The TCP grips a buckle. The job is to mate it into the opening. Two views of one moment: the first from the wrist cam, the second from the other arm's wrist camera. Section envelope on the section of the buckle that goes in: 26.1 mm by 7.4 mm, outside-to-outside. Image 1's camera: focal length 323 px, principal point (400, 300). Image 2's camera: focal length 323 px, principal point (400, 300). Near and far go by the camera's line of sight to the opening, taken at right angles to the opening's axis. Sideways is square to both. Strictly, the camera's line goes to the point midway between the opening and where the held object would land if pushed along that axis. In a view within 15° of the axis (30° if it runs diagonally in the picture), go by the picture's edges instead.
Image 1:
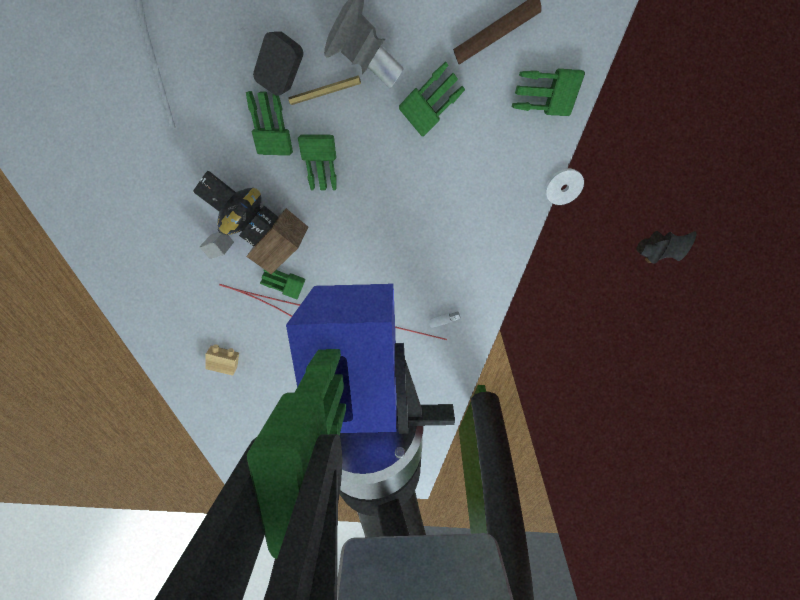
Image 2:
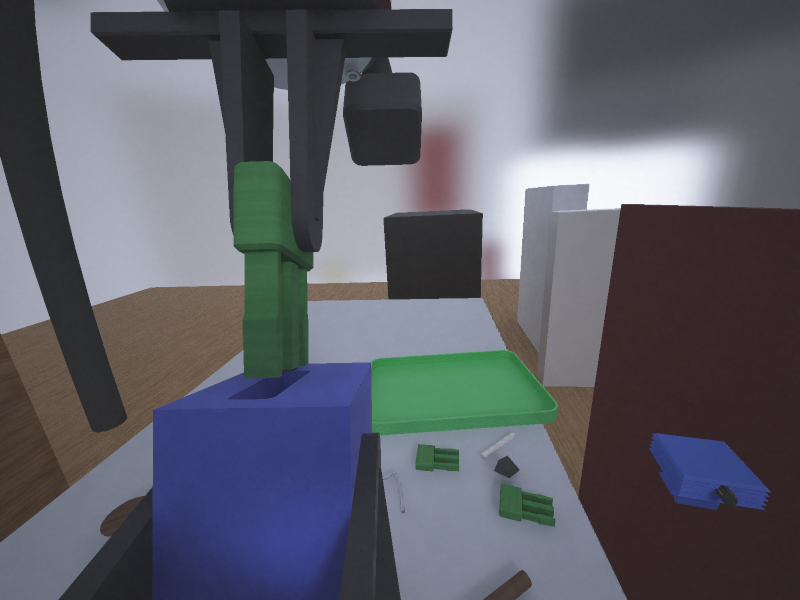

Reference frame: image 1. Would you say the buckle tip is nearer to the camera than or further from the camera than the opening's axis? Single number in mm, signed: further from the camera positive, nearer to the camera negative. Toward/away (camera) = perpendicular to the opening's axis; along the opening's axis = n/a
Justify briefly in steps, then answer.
Image 1: tip at (332, 380), opening at (337, 390)
Image 2: tip at (280, 370), opening at (275, 382)
Let g be the gap along the axis, d the offset away from image 1's camera, and s the offset to the right in image 1
s ≈ -2.5 mm
In image 1 it looks -2.7 mm out along the axis: 0.63 g + 0.78 d + 0.01 s = -2.7
In image 2 it looks 2.8 mm out along the axis: 0.98 g - 0.15 d - 0.13 s = 2.8
Solving: g = 1.8 mm, d = -4.9 mm
Final answer: -4.9
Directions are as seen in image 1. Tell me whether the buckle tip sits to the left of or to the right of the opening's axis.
left
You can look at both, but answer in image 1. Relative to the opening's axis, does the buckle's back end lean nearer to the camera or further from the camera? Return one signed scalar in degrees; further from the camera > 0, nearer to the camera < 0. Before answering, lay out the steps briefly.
If it were straight, the buckle would be seen about 38° from end-on
It's seen about 35° from end-on
Its back end leans 38 - 35 = 3° nearer to the camera, so its tip points further from the camera
Final answer: -3
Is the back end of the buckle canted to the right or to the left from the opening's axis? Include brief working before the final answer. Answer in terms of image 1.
Tip at (332, 380)
30 mm back along its center line: (305, 448)
If it were straight, that would be at (309, 454)
The difference has a component of 4.7 px to the left
At about 4.09 px/mm, that's 4.7 / 4.09 = 1.1 mm
Its back end leans asin(1.1 / 30) = 2° that way, so its tip points to the right
Final answer: left
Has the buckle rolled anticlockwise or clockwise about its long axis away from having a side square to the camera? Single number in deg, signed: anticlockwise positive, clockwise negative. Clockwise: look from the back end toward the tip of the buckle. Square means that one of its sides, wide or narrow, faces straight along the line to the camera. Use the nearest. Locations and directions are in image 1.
24
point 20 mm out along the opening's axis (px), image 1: (324, 434)
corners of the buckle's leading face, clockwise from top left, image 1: (317, 349), (340, 349), (346, 409), (325, 409)
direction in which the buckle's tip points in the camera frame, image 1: [0.02, -0.33, 0.95]
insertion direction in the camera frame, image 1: [0.00, -0.38, 0.93]
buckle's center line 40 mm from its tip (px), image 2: (279, 212)
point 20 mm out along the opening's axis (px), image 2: (275, 295)
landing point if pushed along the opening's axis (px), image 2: (281, 377)
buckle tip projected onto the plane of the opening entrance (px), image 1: (333, 377)
